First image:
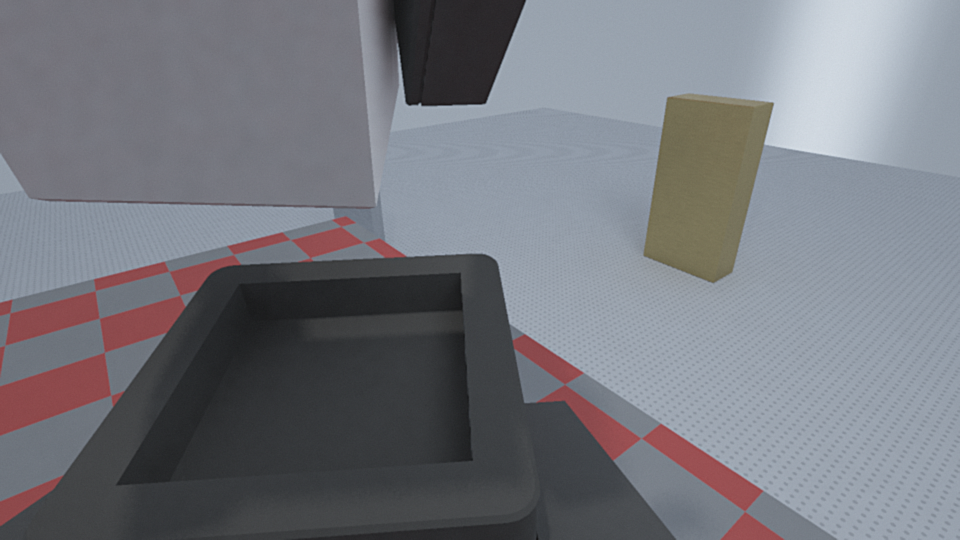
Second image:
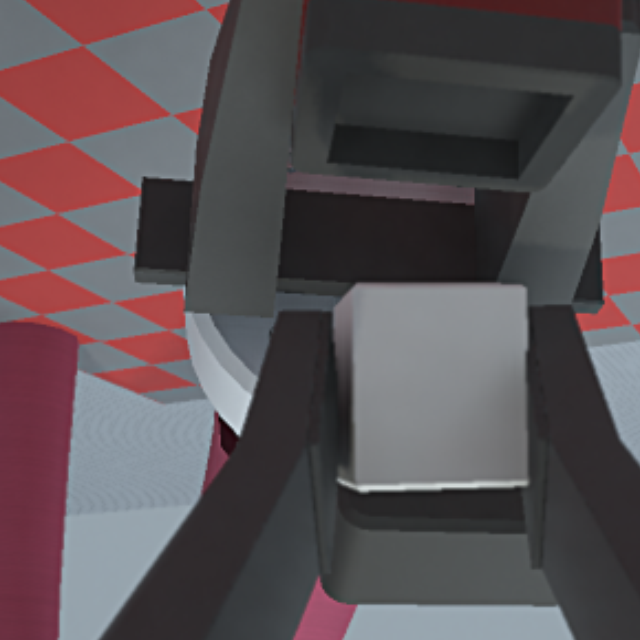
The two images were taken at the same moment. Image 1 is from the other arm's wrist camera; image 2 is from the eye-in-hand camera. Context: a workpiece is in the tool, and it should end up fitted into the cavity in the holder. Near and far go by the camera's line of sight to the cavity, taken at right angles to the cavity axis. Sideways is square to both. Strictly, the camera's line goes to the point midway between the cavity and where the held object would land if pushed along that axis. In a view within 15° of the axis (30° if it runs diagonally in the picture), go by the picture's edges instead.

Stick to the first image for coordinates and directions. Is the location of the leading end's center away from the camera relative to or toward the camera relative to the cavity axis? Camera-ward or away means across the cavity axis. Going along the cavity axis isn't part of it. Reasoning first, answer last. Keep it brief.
The first image: leading end at [257, 135], cavity at [330, 353]
The second image: leading end at [424, 294], cavity at [441, 131]
Let g be the gap along the axis, d the offset away from the first image's camera, and s the offset to the right in the first image
s ≈ -1.4 mm
In the first image it looks 18.0 mm out along the axis: 0.77 g + 0.64 d + 0.01 s = 18.0
In the second image it looks 19.9 mm out along the axis: 0.91 g - 0.4 d - 0.07 s = 19.9
Solving: g = 22.3 mm, d = 1.3 mm
So: Away

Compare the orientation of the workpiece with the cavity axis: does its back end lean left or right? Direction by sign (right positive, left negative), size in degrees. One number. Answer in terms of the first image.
1

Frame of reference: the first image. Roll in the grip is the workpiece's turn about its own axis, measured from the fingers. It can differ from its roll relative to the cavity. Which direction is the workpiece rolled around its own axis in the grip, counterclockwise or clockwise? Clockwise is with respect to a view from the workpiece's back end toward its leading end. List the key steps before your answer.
Across its leading end, its midline runs from [126, 131] to [383, 140]
Square in the fingers, that would run from [117, 141] to [383, 130]
So it's rolled about 10° clockwise
So: Clockwise

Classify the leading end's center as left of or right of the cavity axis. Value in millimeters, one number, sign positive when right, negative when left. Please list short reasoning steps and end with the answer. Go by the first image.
Leading end at [257, 135], cavity at [330, 353]
Gap along the axis ≈ 22.3 mm
Pushed straight in, it lands at [314, 348]
Its miss has a component of 14.8 px left
Scale that way ≈ 10.31 px/mm
Offset = 14.8 / 10.31 = 1.4 mm
So: -1.4

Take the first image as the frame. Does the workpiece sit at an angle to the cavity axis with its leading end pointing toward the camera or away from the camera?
Away

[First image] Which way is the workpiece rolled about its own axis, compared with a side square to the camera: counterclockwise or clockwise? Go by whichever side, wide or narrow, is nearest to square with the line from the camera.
Clockwise
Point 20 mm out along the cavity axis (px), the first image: [285, 166]
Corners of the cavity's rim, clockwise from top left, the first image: [239, 283], [460, 272], [472, 460], [115, 485]
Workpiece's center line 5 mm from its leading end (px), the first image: [241, 71]
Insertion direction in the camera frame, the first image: [0.02, 0.84, 0.54]
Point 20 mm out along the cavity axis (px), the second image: [438, 279]
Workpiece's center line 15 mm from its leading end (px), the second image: [426, 413]
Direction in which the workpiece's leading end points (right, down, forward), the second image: [-0.02, -1.00, 0.03]
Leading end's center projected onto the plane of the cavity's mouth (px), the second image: [428, 127]
